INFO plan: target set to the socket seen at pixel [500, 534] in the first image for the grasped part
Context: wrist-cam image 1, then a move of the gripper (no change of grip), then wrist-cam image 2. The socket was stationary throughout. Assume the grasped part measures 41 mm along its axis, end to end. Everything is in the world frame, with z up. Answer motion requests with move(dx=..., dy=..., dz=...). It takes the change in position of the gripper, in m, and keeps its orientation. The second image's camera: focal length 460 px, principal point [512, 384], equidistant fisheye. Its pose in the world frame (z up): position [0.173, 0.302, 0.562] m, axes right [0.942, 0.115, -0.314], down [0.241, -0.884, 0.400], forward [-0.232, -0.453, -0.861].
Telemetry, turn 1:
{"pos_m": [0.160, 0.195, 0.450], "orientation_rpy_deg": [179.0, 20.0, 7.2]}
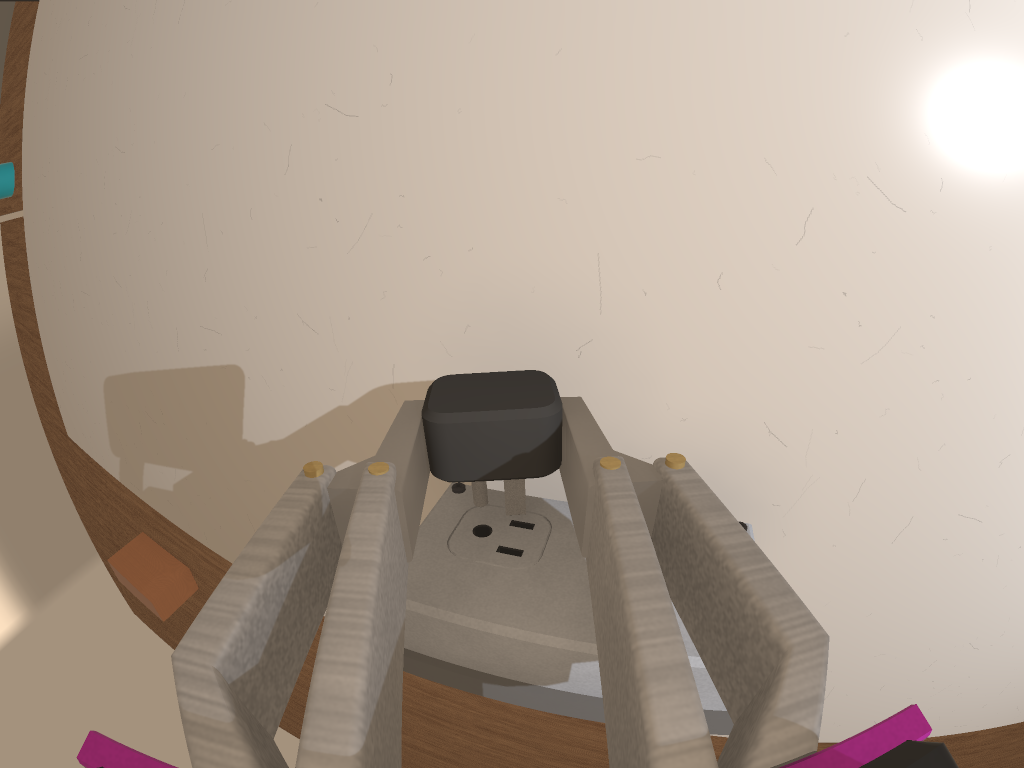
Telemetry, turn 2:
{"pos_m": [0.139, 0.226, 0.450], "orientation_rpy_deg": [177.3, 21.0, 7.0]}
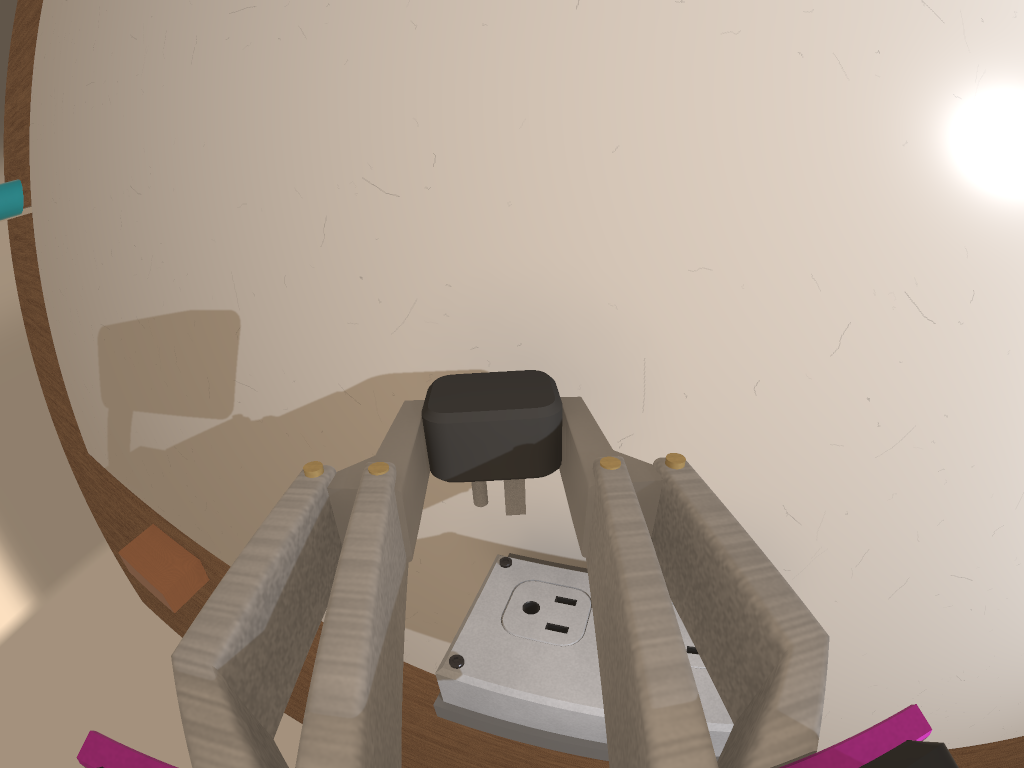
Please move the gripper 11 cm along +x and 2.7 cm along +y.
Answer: move(dx=0.110, dy=0.027, dz=0.000)
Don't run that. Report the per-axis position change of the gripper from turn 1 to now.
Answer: [-0.021, 0.031, 0.000]
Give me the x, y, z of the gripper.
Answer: [0.139, 0.226, 0.450]
